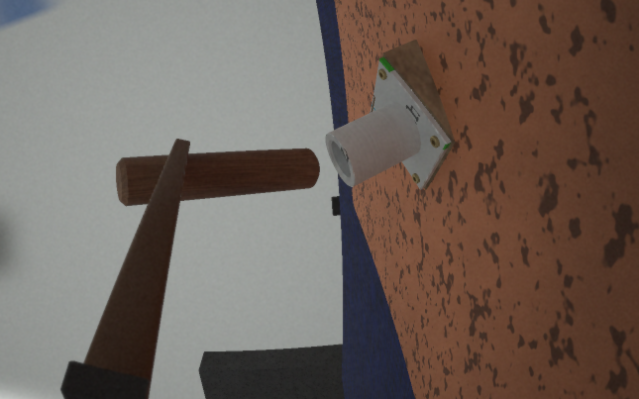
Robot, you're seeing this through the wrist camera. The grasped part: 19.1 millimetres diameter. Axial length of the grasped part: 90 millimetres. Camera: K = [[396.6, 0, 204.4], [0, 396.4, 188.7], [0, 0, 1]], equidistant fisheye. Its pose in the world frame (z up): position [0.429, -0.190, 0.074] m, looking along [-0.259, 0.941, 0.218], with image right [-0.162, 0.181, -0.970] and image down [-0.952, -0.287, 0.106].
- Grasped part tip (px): [310, 168]
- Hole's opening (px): [339, 160]
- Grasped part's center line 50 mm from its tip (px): [213, 175]
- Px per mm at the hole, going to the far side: 0.6
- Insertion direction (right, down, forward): [0.90, -0.43, -0.06]
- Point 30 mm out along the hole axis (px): [284, 187]
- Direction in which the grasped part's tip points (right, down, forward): [0.93, -0.08, 0.35]
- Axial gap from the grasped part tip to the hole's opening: 0.0146 m
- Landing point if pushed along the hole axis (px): [336, 155]
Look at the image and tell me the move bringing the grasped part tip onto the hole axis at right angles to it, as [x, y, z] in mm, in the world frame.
[-2.4, -1.2, -1.0]
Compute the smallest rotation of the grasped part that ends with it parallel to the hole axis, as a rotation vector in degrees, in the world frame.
[-17, -23, -11]
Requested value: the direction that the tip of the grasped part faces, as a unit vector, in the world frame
[-0.16, 0.52, -0.84]
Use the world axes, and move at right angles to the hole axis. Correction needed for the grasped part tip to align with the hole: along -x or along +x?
-x
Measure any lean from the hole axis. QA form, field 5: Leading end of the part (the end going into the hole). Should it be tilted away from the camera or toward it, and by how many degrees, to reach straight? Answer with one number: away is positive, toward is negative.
-26°
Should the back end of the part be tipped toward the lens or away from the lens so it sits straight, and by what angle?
Away from the lens, 26°
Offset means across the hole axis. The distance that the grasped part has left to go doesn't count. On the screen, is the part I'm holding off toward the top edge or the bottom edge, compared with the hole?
top
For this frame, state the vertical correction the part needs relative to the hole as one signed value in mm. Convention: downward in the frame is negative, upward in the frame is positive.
-2.8 mm
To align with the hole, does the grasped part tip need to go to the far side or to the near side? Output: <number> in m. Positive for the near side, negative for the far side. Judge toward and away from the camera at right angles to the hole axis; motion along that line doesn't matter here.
0.0006
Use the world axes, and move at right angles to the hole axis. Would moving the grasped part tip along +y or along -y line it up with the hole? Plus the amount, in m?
-y, 0.0012 m
